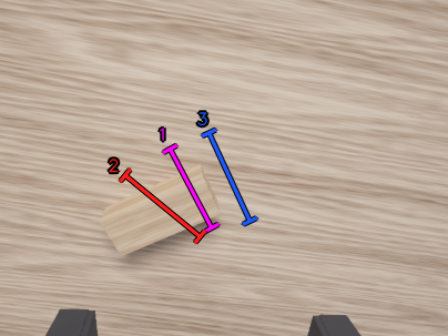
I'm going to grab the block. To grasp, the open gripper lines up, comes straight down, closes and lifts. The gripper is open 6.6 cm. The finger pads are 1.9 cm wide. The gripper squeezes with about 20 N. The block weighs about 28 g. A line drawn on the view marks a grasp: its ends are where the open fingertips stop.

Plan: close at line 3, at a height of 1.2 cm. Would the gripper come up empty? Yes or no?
Yes
